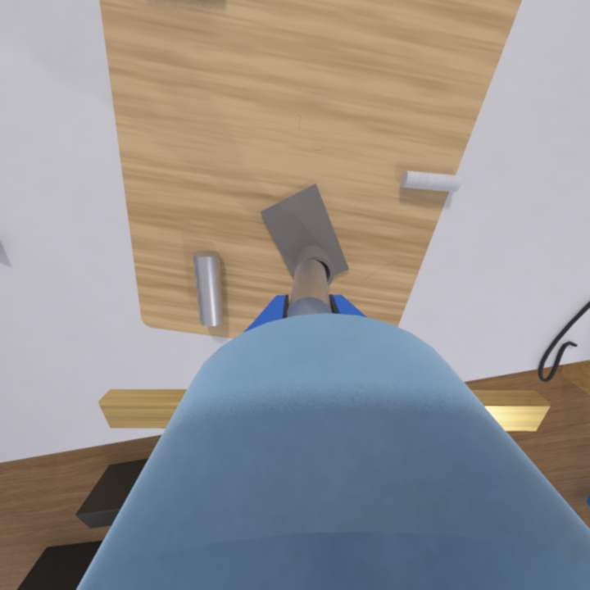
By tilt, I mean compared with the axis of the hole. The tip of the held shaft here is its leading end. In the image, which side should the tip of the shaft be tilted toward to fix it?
Left
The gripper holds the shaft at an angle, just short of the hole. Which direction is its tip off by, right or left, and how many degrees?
Right, 3 degrees
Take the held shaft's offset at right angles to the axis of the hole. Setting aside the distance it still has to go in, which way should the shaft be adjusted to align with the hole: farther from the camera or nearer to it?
Farther
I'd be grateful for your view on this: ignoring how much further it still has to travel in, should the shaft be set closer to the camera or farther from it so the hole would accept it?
farther
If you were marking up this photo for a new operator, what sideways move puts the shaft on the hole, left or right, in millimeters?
Right, 4 mm
